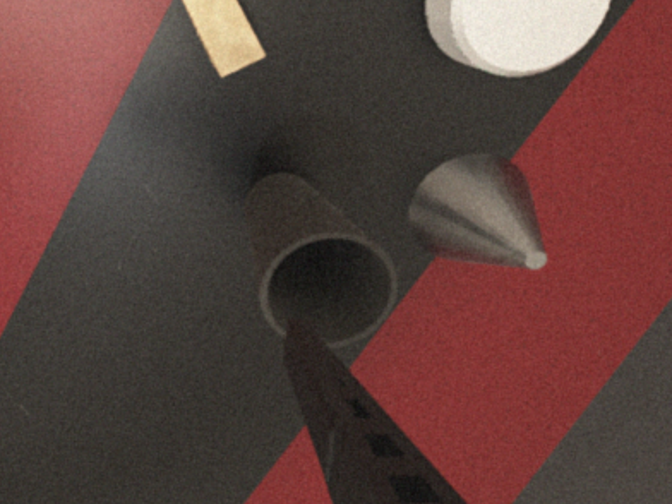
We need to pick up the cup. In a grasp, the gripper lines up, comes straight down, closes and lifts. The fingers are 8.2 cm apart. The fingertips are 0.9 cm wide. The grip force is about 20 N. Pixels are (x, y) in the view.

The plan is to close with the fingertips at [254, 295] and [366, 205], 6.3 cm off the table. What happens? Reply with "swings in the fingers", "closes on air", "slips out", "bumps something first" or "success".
success
